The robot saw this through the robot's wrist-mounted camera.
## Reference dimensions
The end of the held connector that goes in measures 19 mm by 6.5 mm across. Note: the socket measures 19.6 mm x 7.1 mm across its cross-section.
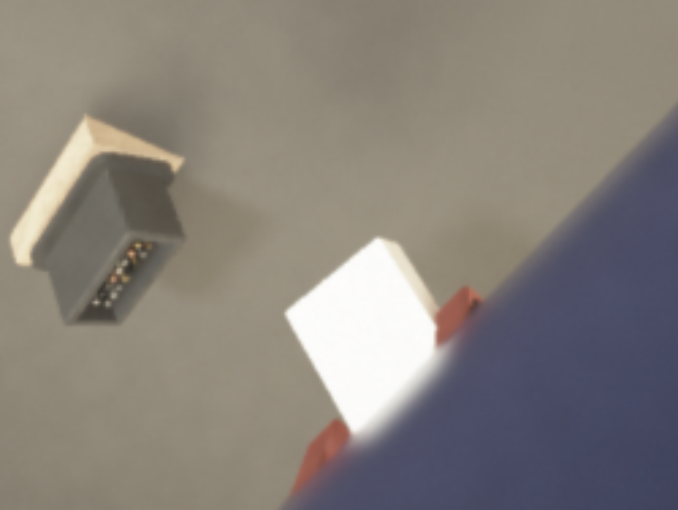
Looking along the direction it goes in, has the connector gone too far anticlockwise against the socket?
No

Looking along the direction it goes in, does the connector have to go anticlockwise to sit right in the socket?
Yes

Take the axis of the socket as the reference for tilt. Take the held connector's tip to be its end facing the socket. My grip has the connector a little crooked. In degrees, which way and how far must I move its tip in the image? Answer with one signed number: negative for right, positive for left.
-5°

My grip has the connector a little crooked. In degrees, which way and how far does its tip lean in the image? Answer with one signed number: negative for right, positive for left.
5°

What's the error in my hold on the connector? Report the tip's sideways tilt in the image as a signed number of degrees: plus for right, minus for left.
-5°

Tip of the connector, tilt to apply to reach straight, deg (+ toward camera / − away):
-7°

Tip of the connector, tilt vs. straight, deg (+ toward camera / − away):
7°

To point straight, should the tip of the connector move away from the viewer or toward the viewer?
away

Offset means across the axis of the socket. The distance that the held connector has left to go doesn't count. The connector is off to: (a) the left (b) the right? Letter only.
b

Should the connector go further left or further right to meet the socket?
left
